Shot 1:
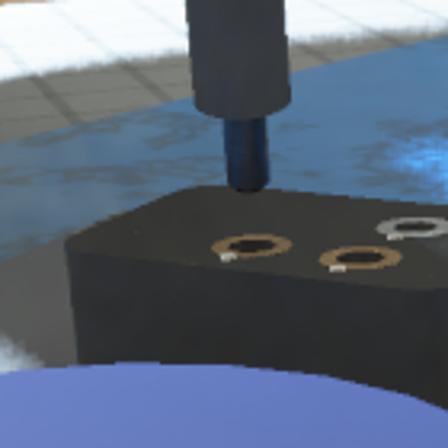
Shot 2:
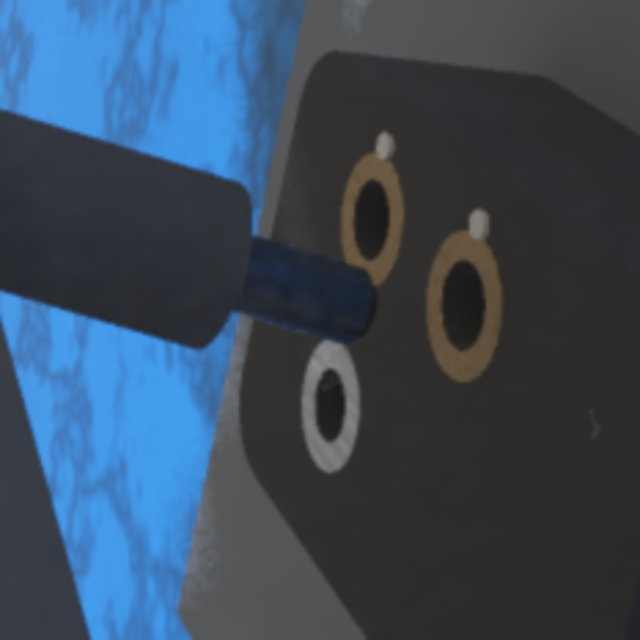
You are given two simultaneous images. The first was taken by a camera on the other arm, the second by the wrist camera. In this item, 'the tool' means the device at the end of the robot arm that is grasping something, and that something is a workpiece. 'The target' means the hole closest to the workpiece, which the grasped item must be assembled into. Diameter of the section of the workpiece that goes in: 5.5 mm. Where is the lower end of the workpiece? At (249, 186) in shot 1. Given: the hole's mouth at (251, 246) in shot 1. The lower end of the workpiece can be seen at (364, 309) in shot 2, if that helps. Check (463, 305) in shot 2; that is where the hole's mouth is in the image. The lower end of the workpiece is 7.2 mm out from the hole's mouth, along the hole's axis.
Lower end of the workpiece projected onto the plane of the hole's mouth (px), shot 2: (462, 320)
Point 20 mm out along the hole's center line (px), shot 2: (187, 275)
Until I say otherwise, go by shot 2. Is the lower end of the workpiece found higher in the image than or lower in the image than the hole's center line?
Lower
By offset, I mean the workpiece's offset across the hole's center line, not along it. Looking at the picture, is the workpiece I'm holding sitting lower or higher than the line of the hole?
lower
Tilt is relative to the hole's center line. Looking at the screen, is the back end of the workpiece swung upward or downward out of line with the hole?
upward
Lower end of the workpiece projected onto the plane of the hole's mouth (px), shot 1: (253, 244)
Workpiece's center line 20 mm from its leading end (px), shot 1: (236, 26)
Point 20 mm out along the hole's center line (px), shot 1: (240, 82)
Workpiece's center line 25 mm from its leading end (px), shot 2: (22, 206)
